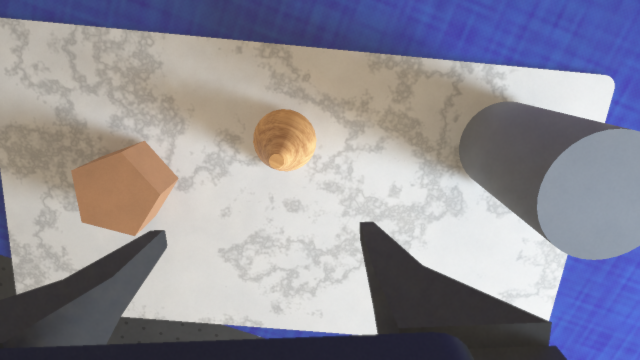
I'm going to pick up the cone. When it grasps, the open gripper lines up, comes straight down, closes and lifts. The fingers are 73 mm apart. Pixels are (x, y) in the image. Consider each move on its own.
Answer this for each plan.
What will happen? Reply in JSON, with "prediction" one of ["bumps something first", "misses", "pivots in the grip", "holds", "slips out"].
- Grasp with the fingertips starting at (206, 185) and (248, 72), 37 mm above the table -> {"prediction": "misses"}
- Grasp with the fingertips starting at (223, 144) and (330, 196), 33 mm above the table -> {"prediction": "slips out"}
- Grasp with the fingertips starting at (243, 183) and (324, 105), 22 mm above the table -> {"prediction": "holds"}
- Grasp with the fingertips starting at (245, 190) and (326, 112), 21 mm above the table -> {"prediction": "holds"}
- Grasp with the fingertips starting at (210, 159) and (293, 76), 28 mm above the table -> {"prediction": "misses"}
